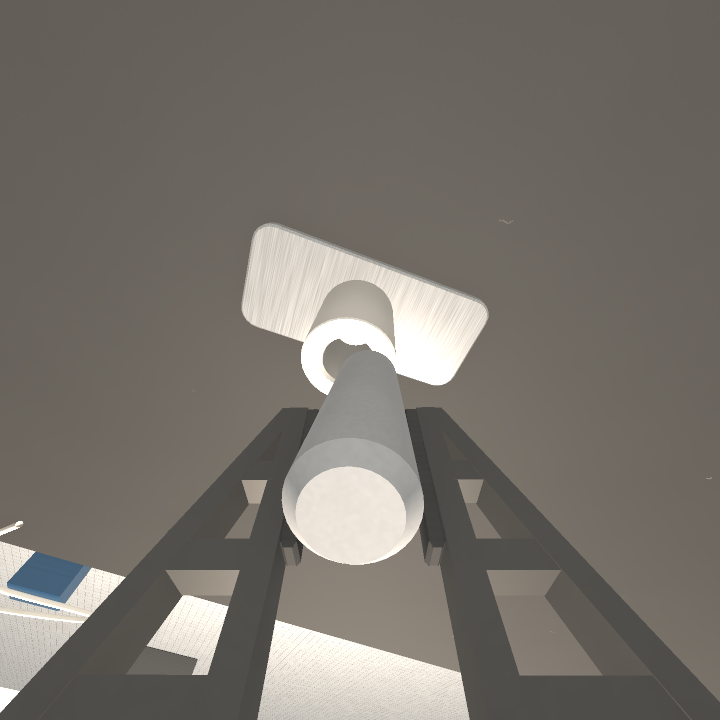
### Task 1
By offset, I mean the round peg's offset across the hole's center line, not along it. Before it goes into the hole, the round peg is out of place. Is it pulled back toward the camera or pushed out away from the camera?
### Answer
Pulled back
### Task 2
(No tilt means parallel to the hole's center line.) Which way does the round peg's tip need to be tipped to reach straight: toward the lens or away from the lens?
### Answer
Toward the lens, by 18°.
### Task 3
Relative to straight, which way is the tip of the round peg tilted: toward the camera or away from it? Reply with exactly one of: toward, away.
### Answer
away
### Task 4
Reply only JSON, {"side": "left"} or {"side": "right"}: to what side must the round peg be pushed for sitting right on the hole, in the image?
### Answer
{"side": "left"}
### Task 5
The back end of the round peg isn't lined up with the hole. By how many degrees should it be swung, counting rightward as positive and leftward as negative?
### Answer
+2°
